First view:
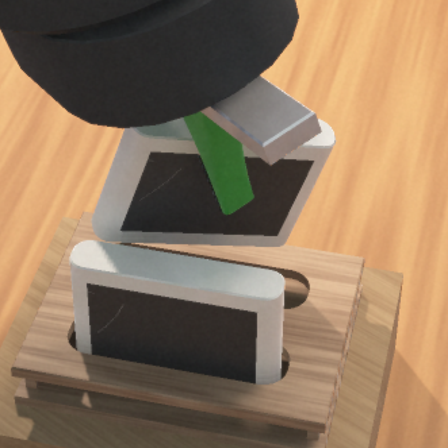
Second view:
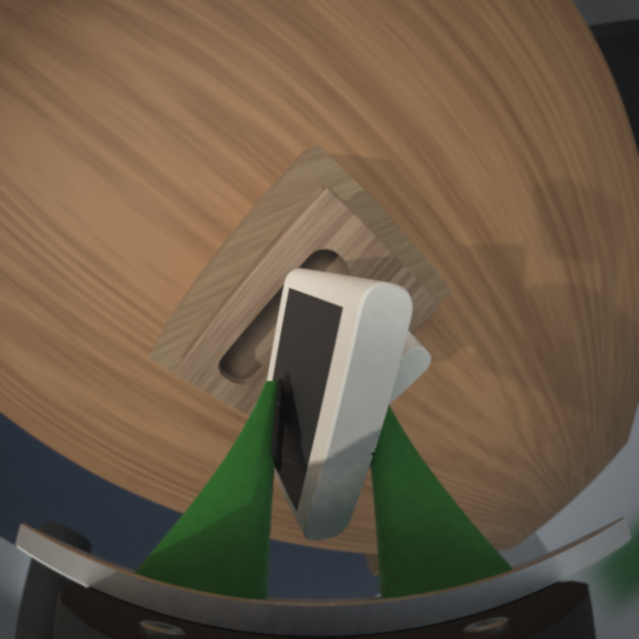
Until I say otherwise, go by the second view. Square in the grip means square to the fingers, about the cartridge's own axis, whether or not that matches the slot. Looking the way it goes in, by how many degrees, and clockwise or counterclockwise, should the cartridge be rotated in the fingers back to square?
It should be rotated 13° counterclockwise back to square.

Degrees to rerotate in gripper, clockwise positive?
-13°

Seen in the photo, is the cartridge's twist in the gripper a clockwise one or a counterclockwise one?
It's a clockwise twist.

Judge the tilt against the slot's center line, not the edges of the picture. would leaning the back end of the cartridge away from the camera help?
yes

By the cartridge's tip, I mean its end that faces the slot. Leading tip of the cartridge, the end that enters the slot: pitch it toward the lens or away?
Toward the lens

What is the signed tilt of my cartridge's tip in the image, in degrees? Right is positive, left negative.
-13°

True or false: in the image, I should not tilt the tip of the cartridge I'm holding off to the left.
True

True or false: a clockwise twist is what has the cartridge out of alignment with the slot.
False

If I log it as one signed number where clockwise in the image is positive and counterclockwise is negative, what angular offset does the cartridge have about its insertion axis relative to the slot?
-27°

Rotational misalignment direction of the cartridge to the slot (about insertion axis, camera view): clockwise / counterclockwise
counterclockwise

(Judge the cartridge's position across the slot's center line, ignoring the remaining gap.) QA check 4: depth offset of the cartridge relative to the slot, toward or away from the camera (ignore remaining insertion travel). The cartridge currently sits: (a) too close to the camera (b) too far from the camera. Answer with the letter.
b
